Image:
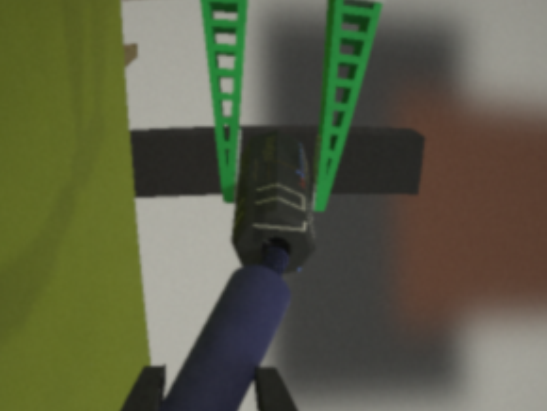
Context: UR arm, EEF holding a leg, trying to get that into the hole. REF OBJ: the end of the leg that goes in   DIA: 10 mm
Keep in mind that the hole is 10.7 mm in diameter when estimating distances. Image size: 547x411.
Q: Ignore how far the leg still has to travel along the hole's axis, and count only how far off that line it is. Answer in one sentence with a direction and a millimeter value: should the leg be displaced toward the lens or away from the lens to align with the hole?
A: It should be displaced 2.5 mm toward the lens.
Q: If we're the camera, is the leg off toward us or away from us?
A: away from us
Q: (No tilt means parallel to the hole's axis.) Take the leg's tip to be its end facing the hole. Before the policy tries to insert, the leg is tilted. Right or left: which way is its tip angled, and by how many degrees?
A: Right, 16.8 degrees
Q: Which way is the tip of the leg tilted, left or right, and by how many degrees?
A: Right, 16.8 degrees
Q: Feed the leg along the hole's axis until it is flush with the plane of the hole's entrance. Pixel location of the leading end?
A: [276, 254]
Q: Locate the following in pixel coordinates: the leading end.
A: [276, 256]
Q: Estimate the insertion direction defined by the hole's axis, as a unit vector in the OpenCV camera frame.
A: [0.09, -0.70, 0.71]
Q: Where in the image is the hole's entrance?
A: [275, 249]
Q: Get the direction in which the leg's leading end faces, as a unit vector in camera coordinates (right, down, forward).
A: [0.37, -0.65, 0.66]
